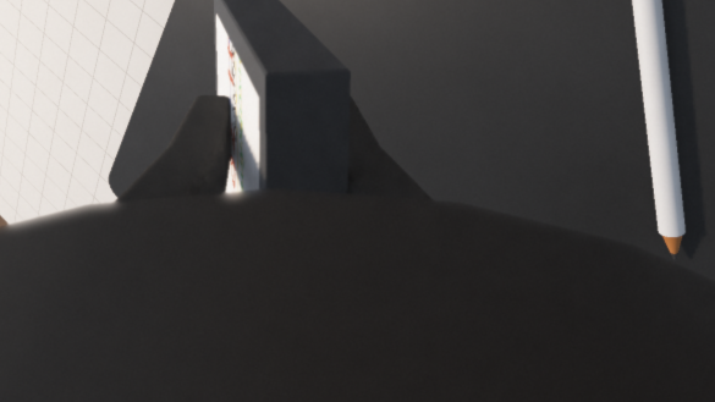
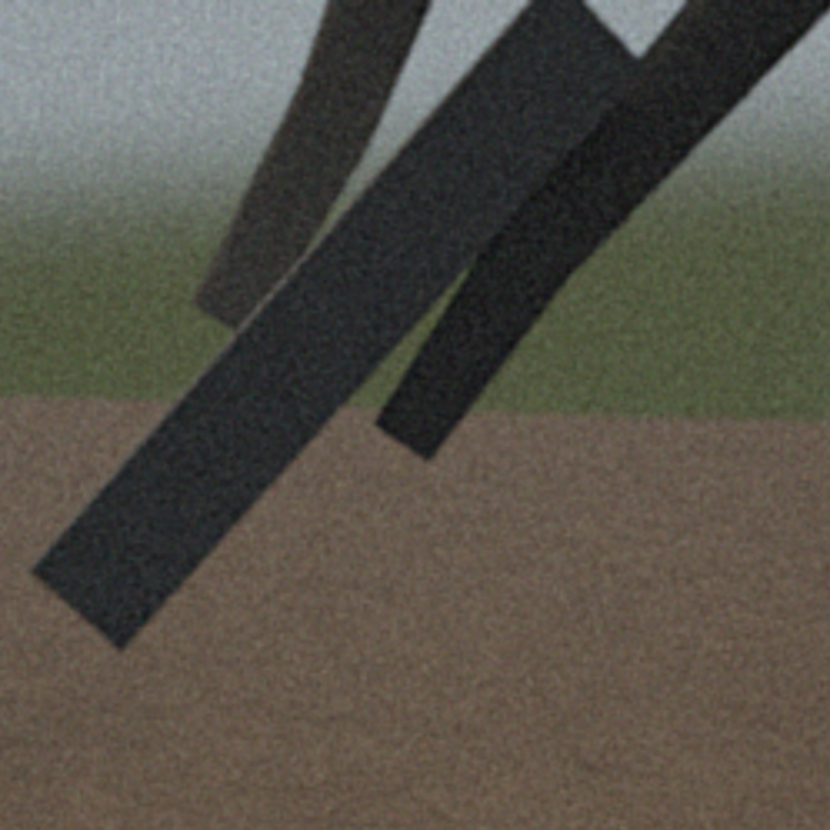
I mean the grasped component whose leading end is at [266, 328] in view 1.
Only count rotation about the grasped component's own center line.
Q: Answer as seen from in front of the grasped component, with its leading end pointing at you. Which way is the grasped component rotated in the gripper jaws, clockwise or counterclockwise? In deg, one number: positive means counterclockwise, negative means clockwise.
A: -10
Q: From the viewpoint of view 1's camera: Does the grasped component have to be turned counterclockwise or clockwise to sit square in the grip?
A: Clockwise
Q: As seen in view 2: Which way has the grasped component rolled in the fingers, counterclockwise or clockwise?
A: Clockwise
